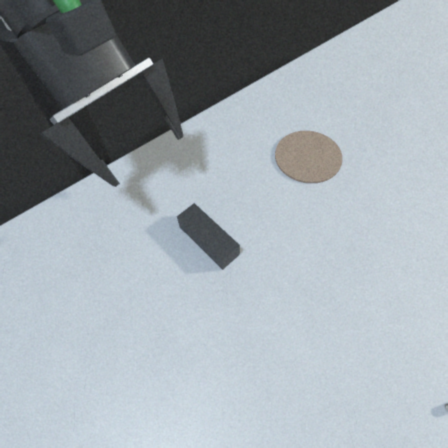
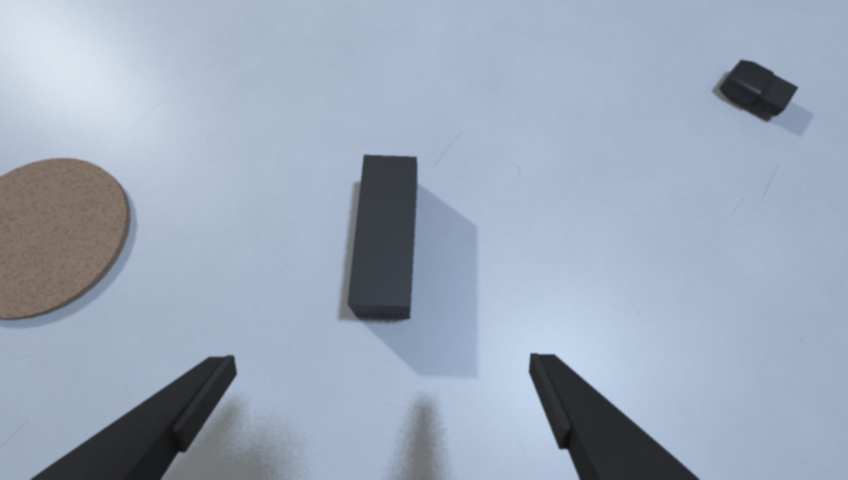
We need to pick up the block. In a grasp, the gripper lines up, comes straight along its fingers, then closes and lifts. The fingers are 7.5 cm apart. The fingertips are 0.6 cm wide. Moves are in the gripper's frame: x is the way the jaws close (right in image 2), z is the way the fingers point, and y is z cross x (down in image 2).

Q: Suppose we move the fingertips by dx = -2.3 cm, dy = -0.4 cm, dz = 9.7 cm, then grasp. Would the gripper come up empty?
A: No.

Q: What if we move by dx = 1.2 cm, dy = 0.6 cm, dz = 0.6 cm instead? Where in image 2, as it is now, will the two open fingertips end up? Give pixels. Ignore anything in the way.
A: (294, 368) and (567, 366)

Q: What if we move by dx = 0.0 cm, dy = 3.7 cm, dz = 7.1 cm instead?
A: (313, 341) and (484, 340)
